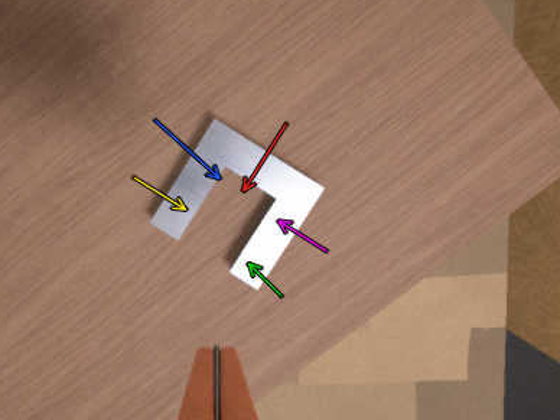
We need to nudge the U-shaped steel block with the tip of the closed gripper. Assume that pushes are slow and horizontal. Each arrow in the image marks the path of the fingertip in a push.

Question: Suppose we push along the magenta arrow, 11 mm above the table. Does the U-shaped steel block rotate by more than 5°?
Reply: No
